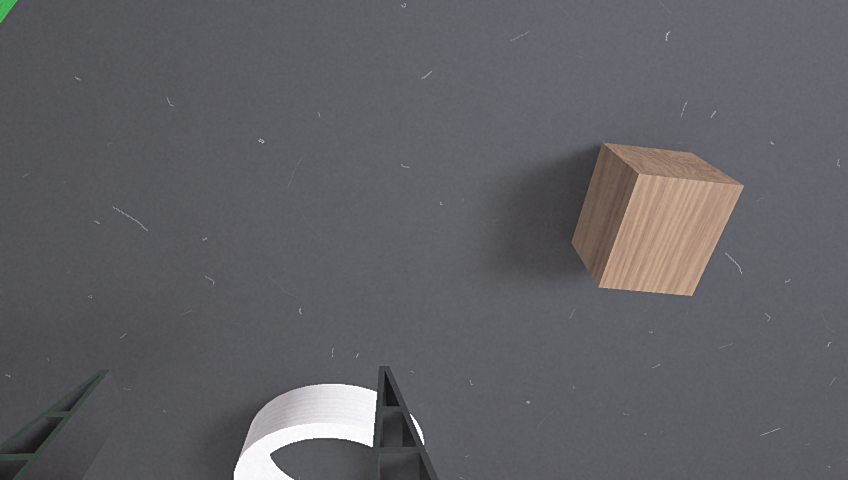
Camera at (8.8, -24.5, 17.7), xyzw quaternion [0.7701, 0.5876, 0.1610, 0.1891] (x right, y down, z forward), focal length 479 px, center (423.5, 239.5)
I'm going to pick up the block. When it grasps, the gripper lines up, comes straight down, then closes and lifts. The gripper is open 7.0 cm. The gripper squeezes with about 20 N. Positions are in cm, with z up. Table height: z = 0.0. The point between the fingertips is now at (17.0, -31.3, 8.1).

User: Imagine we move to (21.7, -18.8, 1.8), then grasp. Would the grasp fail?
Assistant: Yes

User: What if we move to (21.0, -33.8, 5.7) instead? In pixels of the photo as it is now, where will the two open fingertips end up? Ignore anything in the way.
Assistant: (152, 429) and (348, 426)

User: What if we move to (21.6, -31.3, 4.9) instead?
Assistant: (233, 410) and (421, 407)

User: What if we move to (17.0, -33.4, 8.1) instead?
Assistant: (47, 405) and (306, 401)

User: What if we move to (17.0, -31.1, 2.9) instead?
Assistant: (198, 280) and (391, 278)

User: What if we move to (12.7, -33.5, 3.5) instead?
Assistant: (54, 196) and (279, 195)

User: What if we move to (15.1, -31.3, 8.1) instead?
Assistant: (73, 333) and (356, 330)

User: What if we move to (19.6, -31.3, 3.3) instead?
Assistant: (223, 339) and (406, 337)
